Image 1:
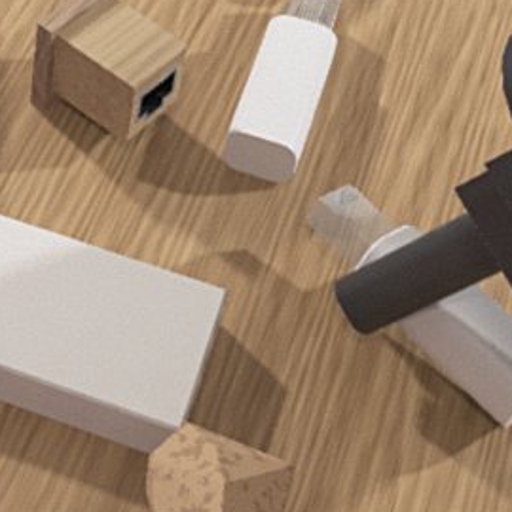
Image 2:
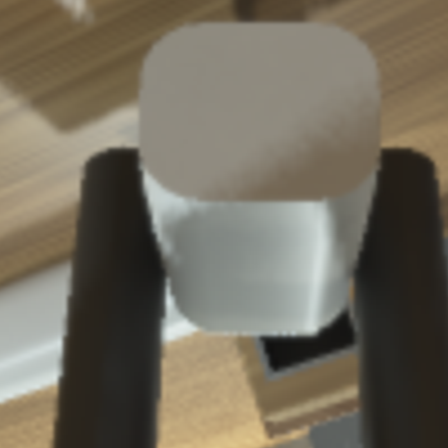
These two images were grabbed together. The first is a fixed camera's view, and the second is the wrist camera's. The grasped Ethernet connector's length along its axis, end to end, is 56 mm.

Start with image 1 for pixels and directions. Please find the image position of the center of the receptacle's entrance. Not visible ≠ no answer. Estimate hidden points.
[157, 94]
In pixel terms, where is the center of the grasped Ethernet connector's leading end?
[327, 201]
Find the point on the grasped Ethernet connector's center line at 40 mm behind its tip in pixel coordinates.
[473, 339]
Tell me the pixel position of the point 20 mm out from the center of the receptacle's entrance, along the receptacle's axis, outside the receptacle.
[228, 142]
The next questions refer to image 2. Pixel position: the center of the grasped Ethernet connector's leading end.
[259, 302]
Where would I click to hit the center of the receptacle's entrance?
[307, 333]
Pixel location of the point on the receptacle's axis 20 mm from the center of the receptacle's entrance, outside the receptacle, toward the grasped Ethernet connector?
[295, 319]
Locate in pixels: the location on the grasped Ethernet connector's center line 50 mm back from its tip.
[259, 138]
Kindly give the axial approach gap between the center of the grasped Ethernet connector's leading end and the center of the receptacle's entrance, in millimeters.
44.8 mm
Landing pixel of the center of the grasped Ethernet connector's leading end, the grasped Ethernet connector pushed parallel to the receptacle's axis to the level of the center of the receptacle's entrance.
[293, 339]
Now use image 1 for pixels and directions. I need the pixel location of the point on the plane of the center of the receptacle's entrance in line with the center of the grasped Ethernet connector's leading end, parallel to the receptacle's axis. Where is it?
[162, 89]
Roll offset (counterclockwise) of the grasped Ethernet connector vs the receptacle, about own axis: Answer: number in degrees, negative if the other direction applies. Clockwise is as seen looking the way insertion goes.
-17.7
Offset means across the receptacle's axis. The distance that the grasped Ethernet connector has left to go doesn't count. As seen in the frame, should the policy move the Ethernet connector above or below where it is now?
Below
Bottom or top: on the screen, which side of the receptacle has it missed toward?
top
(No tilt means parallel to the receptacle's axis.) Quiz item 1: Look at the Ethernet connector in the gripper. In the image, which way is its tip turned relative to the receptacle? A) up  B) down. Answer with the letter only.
A
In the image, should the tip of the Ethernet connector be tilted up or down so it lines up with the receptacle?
down
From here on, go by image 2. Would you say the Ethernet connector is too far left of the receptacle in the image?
Yes
